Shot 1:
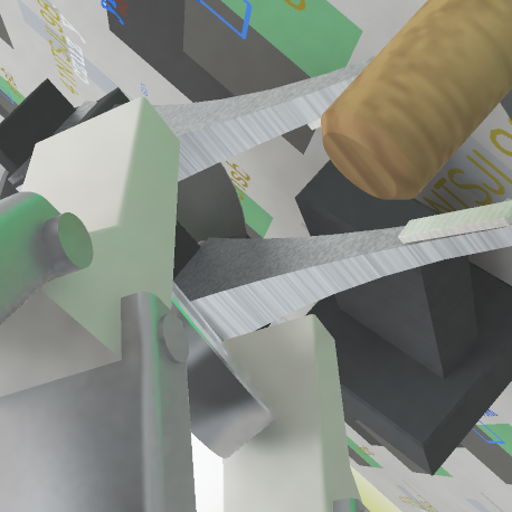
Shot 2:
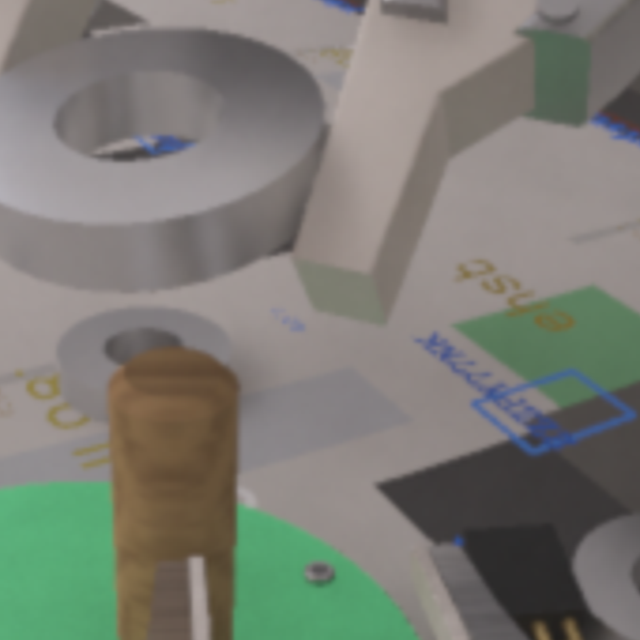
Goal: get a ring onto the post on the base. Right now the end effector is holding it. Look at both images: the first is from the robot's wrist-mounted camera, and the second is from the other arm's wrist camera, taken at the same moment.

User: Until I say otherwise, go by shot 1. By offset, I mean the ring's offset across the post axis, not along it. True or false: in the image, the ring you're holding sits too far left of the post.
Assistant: True
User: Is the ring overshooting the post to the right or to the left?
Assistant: left
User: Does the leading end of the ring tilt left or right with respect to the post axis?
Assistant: right
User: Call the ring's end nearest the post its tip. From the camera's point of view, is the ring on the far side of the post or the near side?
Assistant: The far side
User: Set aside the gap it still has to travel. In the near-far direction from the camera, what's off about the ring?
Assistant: It's too far from the camera.
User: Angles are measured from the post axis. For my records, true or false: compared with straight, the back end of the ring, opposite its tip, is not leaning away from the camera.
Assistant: False
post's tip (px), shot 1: [358, 166]
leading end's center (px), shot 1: [185, 303]
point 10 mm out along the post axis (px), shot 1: [308, 222]
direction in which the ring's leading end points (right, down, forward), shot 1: [0.78, -0.63, -0.03]
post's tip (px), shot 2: [173, 371]
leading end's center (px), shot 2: [147, 180]
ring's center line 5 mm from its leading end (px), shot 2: [142, 140]
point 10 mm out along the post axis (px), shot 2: [172, 297]
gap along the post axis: 27.5 mm
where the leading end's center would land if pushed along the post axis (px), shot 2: [152, 401]
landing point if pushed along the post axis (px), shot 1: [322, 153]
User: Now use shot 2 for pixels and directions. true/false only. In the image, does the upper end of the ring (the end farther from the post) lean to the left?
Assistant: true
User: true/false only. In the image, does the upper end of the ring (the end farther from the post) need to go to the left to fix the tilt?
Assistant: false
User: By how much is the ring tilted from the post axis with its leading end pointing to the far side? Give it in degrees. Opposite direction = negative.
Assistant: 12
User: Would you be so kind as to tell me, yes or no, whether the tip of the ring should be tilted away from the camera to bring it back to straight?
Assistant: No
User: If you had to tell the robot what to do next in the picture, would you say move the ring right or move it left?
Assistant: I'd say move it right.
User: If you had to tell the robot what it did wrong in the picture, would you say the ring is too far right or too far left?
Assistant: I'd say it's too far left.
